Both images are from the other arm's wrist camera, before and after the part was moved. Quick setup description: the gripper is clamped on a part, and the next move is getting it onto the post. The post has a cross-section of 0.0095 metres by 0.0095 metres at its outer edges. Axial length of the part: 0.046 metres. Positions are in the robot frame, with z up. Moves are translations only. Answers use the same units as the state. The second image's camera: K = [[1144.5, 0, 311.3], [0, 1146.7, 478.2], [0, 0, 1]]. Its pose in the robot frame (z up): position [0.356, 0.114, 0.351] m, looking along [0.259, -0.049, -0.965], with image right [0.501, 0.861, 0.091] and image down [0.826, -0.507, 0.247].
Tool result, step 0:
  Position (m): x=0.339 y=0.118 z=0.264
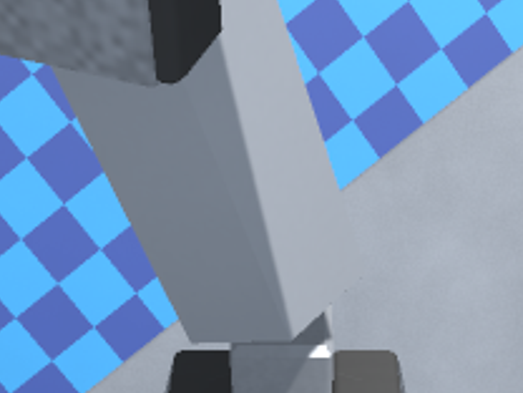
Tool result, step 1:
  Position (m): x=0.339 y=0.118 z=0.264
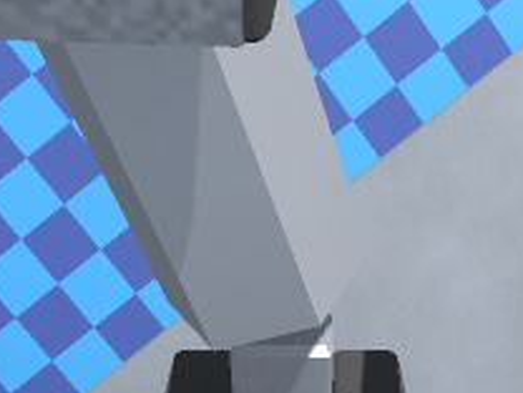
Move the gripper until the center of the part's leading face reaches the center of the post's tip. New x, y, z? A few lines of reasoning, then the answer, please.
Now at x=0.339 y=0.118 z=0.264
Move by x=0.004 y=-0.001 z=-0.003
x: 0.339 + 0.004 = 0.343
y: 0.118 - 0.001 = 0.117
z: 0.264 - 0.003 = 0.261
Answer: x=0.343 y=0.117 z=0.261
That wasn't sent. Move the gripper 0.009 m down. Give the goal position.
x=0.339 y=0.118 z=0.255
